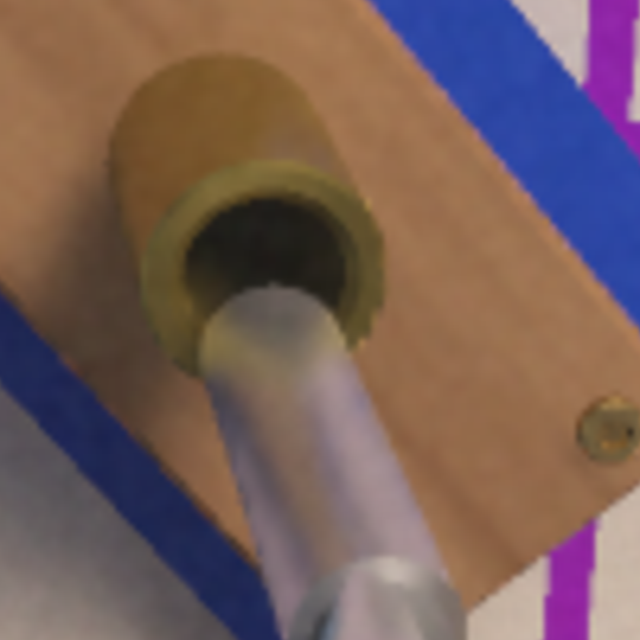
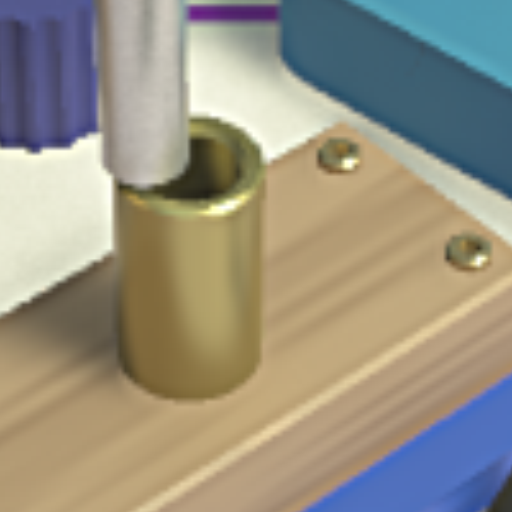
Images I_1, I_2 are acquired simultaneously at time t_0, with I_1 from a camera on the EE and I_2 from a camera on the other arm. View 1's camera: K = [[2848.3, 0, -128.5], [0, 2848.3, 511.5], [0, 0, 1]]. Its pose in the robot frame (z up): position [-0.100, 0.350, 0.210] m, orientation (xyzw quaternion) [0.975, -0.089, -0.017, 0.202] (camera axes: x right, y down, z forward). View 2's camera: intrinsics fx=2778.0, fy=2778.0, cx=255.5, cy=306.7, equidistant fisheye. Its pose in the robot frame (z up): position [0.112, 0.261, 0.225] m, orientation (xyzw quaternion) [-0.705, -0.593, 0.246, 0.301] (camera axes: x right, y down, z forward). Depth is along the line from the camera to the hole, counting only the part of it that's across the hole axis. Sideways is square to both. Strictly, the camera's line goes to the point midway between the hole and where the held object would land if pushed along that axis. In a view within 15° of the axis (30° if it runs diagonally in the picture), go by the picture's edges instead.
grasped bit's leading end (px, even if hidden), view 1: (268, 348)
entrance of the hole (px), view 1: (264, 281)
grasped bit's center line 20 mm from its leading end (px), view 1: (317, 478)
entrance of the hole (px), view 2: (188, 161)
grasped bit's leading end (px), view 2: (144, 163)
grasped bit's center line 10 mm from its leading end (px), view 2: (142, 82)
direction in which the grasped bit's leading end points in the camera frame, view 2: [-0.01, 0.71, 0.70]
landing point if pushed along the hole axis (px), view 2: (144, 164)
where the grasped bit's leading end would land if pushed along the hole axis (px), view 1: (268, 347)
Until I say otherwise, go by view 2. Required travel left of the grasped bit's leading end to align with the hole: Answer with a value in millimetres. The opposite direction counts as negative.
-4.2
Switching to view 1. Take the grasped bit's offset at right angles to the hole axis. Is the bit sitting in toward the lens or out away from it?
out
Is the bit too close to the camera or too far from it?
Too far
